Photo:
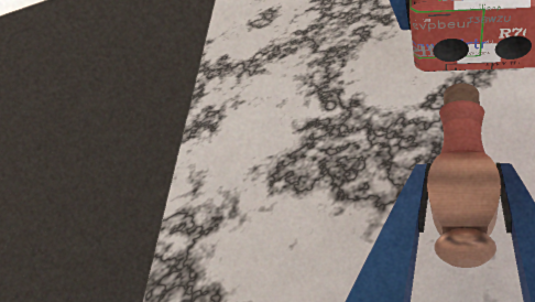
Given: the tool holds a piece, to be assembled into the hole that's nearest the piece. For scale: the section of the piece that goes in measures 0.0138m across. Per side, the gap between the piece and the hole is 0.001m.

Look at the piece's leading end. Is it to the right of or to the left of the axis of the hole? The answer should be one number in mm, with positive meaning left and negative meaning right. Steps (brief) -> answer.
Tip at [461, 93], hole at [450, 50]
Gap along the axis ≈ 26.4 mm
Pushed straight in, it lands at [457, 42]
Its miss has a component of 7.5 px right
Scale that way ≈ 2.34 px/mm
Offset = 7.5 / 2.34 = 3.2 mm
Answer: -3.2
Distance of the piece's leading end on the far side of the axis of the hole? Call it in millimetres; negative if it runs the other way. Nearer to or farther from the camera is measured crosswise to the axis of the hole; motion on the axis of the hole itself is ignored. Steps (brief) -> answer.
Tip at [461, 93], hole at [450, 50]
Gap along the axis ≈ 26.4 mm
Pushed straight in, it lands at [457, 42]
Its miss has a component of 7.9 px to the near side
Scale that way ≈ 1.53 px/mm
Offset = 7.9 / 1.53 = 5.2 mm
Answer: -5.2
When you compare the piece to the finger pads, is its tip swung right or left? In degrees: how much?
0°
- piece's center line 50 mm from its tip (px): [464, 217]
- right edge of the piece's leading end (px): [478, 92]
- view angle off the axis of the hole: 50°
